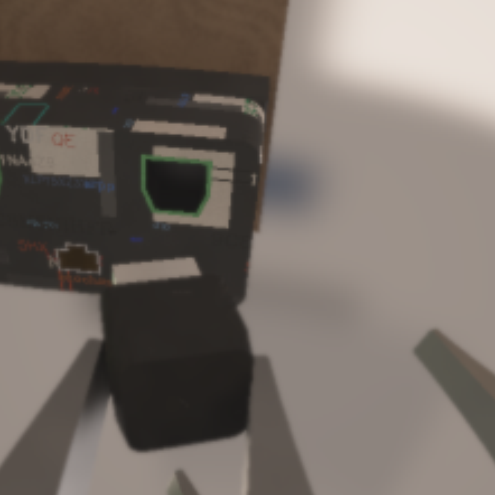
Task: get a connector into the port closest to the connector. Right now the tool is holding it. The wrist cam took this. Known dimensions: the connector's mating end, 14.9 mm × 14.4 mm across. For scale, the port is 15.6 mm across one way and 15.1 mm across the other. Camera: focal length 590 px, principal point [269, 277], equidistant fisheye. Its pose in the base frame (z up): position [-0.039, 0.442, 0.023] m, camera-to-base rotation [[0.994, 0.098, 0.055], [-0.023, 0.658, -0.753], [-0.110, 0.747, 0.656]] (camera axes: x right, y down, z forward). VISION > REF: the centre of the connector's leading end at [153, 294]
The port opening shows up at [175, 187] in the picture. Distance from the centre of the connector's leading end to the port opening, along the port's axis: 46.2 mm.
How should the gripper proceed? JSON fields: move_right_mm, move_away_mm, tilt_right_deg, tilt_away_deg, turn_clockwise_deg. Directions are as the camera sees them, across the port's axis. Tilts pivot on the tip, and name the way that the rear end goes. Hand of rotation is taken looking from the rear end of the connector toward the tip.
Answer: {"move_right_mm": -1.3, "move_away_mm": 6.5, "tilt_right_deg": -16, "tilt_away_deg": 15, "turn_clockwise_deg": 0}

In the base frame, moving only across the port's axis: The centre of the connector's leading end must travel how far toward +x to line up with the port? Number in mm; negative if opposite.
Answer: -3

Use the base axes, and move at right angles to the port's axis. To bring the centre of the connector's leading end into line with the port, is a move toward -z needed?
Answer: no

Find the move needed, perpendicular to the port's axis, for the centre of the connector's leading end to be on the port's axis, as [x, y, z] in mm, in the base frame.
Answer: [-2.6, 0.0, 6.1]

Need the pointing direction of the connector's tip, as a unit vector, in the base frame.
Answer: [-0.32, -0.93, 0.18]

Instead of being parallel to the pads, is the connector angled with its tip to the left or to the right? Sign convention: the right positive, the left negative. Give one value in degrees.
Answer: -19
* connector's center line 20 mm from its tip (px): [174, 360]
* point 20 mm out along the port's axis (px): [162, 234]
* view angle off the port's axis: 34 degrees
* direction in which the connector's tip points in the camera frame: [-0.32, -0.51, 0.80]
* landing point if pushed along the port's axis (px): [186, 167]
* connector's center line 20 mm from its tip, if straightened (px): [134, 377]
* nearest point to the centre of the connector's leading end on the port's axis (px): [141, 315]
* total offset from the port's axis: 7 mm
